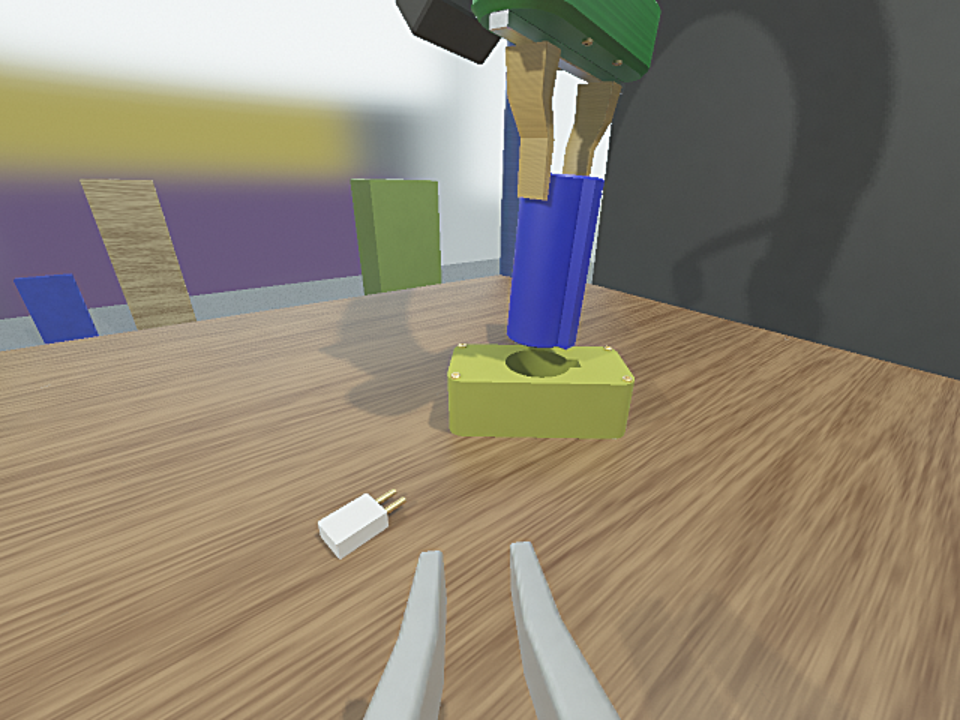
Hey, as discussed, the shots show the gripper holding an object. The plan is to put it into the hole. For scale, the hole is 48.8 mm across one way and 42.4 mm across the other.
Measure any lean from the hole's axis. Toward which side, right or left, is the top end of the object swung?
right
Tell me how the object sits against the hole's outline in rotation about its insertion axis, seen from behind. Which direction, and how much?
Clockwise, 38 degrees
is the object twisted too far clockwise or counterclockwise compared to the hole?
clockwise
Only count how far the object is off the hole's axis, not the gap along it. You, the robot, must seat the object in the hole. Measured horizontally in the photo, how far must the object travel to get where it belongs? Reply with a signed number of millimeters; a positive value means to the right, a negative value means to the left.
+2.0 mm
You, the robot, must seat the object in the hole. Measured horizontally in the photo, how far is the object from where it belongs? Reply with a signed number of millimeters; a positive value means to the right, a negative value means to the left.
-2.0 mm
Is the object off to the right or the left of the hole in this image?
The left
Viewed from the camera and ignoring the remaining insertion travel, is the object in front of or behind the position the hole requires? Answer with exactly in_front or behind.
behind
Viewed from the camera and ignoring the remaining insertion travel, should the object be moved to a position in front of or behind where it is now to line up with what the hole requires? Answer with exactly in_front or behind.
in_front
